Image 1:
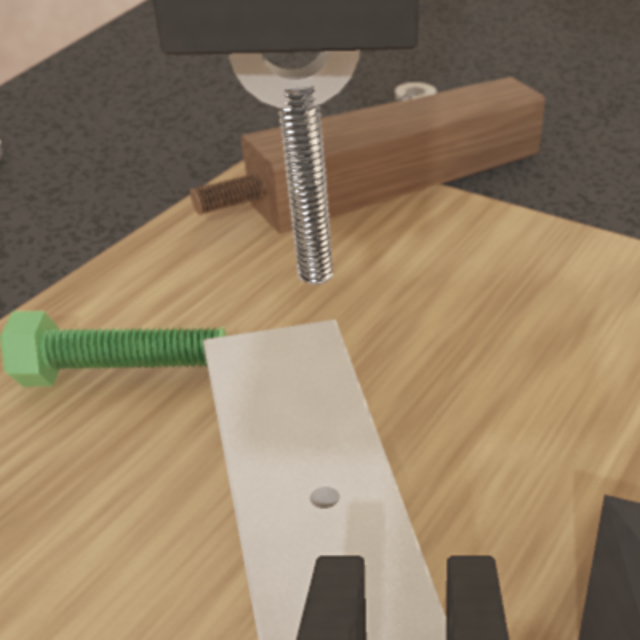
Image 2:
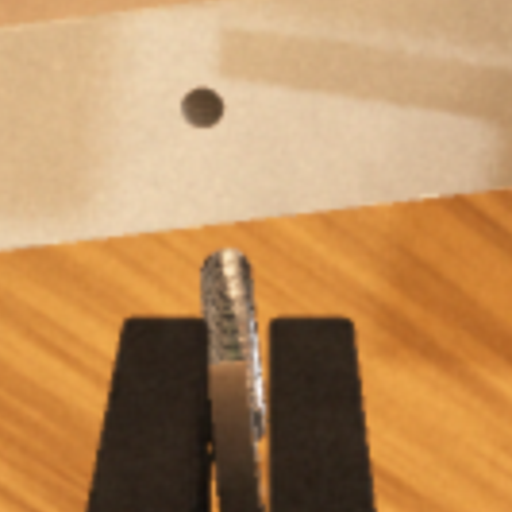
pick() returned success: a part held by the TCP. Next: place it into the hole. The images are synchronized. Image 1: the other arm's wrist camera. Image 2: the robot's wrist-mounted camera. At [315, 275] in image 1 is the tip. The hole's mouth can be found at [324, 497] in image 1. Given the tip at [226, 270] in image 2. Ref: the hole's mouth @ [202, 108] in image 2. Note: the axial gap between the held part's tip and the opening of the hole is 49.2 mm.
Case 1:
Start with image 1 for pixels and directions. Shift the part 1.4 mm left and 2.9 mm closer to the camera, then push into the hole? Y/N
No. That move goes the wrong way. Shift the part 1.4 mm left and 2.9 mm farther from the camera. Then guide it straight in.
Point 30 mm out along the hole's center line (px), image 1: [313, 369]
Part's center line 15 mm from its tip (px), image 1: [306, 176]
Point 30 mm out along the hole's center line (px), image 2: [198, 203]
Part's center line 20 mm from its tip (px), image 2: [232, 380]
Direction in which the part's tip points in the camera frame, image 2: [-0.05, -0.36, 0.93]
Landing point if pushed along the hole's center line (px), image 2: [225, 97]
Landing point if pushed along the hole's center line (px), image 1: [333, 508]
